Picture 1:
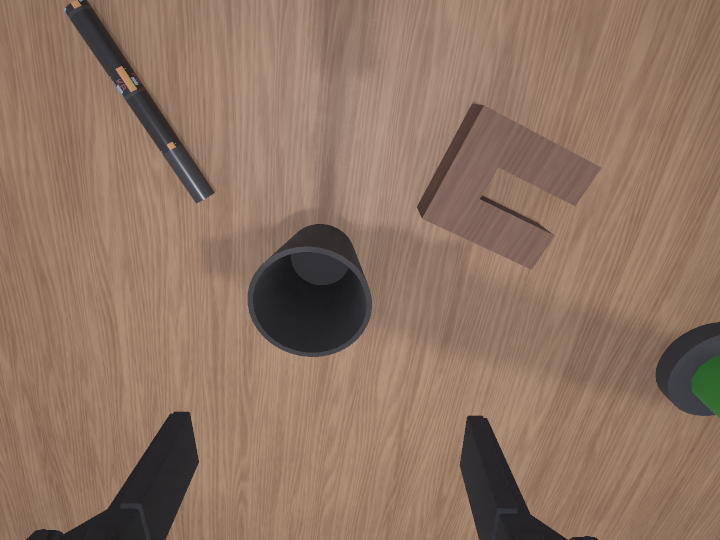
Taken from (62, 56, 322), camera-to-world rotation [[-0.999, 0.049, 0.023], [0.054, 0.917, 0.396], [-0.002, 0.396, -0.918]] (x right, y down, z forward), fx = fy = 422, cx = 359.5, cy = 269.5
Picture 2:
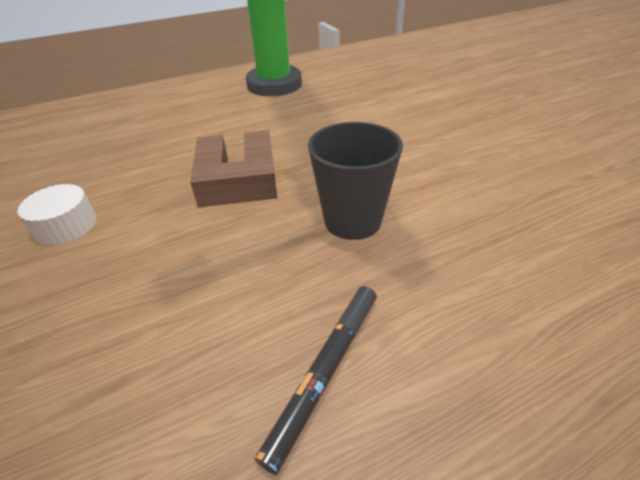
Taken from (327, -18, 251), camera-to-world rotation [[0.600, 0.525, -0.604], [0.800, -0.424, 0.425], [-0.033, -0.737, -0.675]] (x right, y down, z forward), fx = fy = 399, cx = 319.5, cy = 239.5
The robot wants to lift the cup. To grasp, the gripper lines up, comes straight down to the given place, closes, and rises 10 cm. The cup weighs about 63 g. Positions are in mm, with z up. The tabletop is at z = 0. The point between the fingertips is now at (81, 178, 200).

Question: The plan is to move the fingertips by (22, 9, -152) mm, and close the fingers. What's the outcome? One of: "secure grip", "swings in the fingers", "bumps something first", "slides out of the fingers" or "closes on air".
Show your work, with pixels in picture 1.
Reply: Open fingertips: (244, 288) and (385, 290)
Their height above the table: 48 mm
Way in: clear.
The fingers overlap it by 36 mm from their tips.
Width at the pads: 78 mm
Once gripped, the pads press on it head-on.
Weight: about 63 g
Center of mass: (316, 276), 7 mm horizontally from the middle of where it's gripped
The pads can hold that.
Answer: secure grip

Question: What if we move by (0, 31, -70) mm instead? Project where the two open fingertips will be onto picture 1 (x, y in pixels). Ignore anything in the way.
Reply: (251, 383) and (432, 386)

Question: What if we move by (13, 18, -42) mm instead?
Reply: (207, 402) and (416, 405)

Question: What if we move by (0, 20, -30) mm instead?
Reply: (226, 419) and (445, 422)

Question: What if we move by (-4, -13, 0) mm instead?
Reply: (197, 410) and (474, 413)

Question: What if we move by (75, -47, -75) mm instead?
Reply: (81, 259) and (283, 262)

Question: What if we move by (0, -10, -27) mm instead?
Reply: (213, 370) and (449, 374)

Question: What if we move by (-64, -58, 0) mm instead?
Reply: (352, 291) and (667, 296)

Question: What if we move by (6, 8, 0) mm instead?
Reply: (183, 453) and (445, 456)
